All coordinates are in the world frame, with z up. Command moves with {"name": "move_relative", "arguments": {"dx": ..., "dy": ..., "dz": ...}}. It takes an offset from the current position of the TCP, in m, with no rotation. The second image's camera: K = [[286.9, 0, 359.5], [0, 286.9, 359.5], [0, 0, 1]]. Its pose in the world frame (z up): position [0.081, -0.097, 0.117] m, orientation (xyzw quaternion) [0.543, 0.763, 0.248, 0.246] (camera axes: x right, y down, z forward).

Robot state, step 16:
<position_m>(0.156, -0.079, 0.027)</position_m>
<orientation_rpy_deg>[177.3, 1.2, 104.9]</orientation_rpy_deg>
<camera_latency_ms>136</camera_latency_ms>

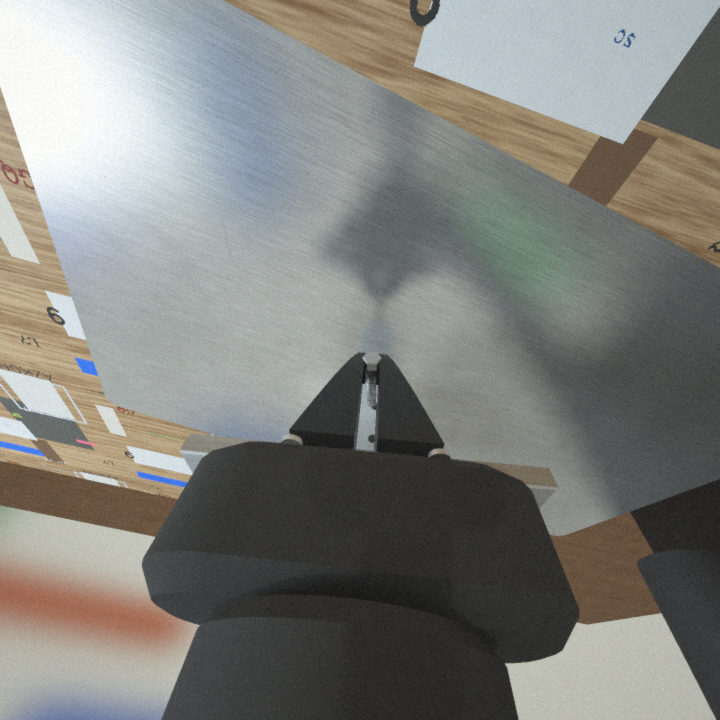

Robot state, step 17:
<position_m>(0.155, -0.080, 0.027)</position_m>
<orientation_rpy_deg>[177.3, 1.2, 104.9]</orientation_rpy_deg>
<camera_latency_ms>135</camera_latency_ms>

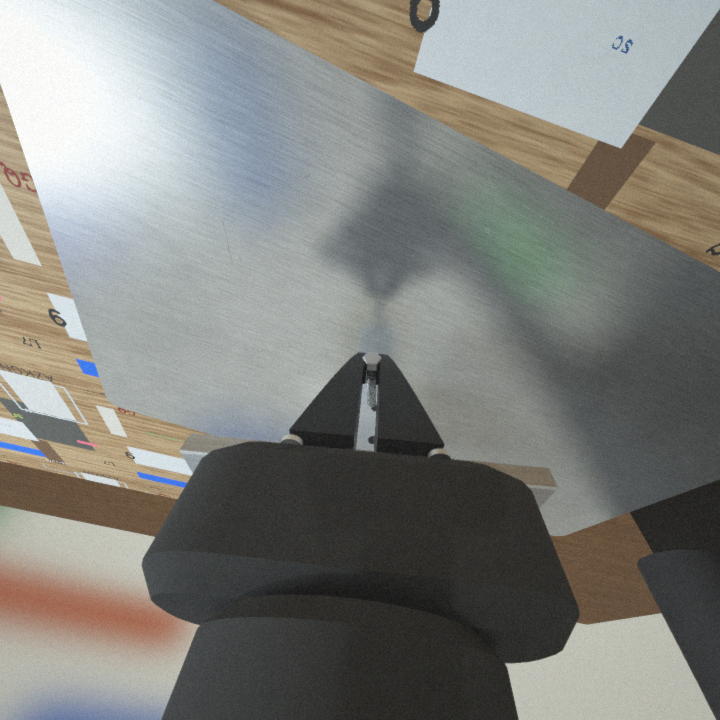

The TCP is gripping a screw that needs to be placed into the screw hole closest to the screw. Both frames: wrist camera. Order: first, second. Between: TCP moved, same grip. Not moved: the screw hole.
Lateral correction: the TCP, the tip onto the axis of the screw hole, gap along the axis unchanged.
{"name": "move_relative", "arguments": {"dx": 0.000, "dy": 0.001, "dz": -0.005}}

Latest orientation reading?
[177.3, 1.2, 104.9]
